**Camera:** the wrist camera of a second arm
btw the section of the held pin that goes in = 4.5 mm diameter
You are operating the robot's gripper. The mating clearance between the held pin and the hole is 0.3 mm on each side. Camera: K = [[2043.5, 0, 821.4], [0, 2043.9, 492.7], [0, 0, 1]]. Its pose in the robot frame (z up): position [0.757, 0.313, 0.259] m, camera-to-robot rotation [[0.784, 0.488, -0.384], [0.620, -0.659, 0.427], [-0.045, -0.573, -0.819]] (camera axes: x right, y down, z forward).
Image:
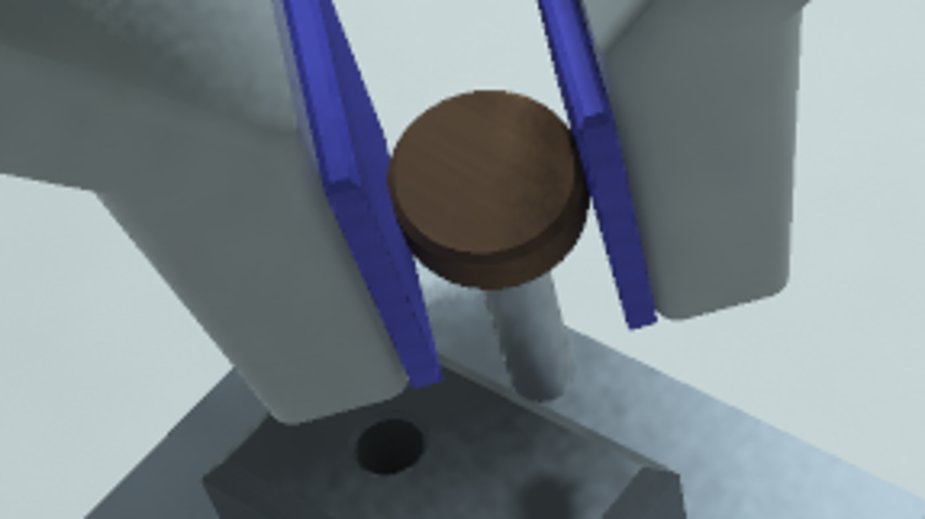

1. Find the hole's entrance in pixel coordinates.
[388, 442]

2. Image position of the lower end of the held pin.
[542, 372]

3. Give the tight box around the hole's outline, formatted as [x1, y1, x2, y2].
[353, 415, 422, 470]

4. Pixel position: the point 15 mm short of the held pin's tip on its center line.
[515, 277]

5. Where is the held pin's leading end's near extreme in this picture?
[552, 400]

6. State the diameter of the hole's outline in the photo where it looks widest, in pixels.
71

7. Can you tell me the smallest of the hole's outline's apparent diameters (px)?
54

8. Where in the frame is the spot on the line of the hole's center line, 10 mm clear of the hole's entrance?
[356, 356]

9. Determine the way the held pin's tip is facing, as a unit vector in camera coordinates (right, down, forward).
[-0.02, 0.33, 0.94]

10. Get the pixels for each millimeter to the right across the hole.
14.1

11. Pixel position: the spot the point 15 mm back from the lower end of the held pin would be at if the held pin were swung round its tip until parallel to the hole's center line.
[504, 223]

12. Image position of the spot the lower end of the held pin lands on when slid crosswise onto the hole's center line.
[361, 370]

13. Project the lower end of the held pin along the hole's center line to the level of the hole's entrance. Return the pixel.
[560, 444]

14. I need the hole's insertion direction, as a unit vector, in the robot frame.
[0.00, 0.00, -1.00]

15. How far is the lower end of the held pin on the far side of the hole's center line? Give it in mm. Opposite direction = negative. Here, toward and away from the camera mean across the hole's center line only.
-4.7

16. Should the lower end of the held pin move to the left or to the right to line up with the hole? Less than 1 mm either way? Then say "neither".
left

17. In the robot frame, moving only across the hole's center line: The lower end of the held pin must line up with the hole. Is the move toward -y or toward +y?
-y

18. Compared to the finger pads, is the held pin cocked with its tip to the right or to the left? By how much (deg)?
1.2° left

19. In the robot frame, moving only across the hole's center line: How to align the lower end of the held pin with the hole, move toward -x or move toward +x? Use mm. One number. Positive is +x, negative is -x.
-10.2

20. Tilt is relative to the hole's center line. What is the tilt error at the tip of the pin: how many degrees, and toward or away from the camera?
15.8° away from the camera

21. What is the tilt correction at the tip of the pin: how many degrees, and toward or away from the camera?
15.8° toward the camera
